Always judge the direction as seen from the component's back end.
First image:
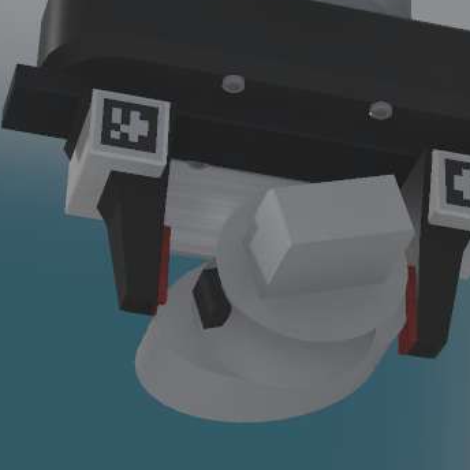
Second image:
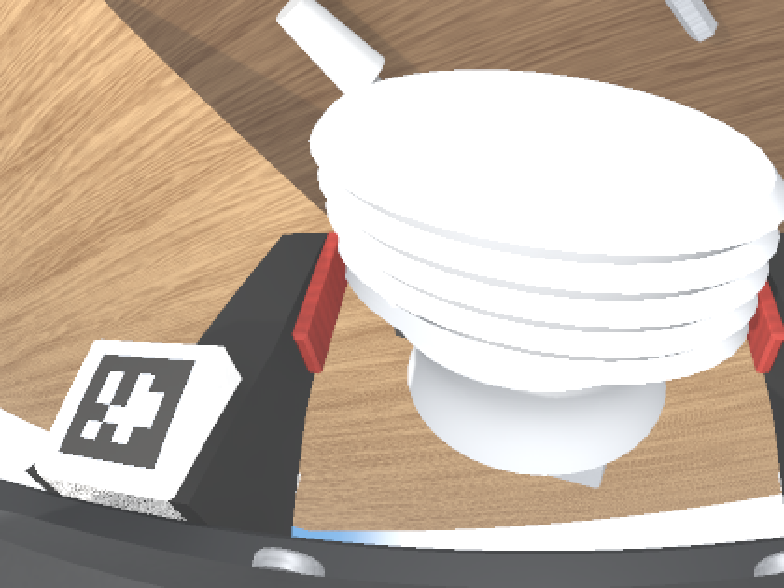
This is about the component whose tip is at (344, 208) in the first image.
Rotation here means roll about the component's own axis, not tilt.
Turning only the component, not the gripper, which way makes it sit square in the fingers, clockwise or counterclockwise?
Counterclockwise
